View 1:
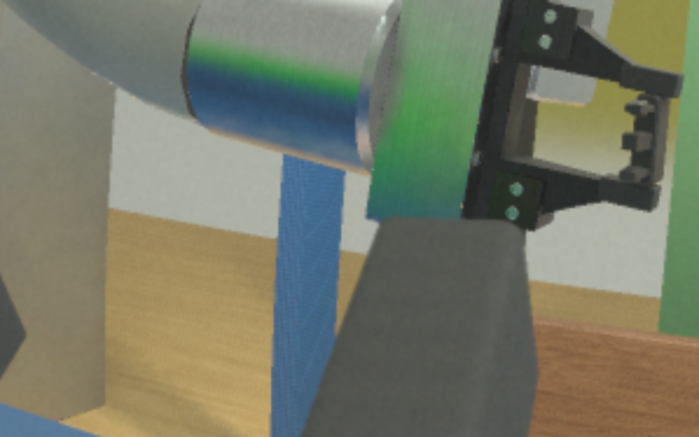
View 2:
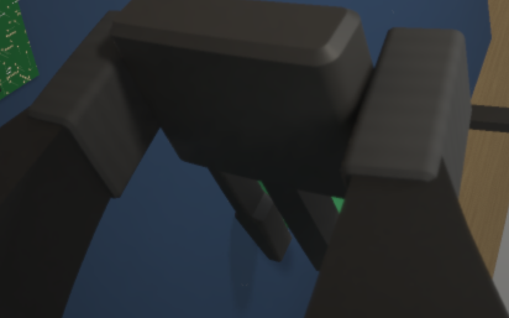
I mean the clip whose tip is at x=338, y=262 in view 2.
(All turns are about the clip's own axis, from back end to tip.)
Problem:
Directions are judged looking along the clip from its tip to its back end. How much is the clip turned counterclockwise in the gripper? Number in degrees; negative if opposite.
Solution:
6.6
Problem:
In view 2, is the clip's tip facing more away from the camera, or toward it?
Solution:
away
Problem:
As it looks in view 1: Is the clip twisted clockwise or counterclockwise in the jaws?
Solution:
counterclockwise
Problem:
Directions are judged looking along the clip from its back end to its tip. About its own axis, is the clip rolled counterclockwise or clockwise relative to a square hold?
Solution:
clockwise
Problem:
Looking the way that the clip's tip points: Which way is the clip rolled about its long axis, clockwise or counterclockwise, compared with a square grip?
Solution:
clockwise
